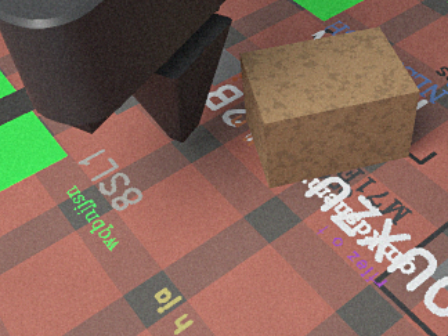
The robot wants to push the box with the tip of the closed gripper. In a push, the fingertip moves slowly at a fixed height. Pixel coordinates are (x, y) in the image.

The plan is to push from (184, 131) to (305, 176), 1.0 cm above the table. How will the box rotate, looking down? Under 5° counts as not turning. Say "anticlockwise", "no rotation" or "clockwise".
anticlockwise
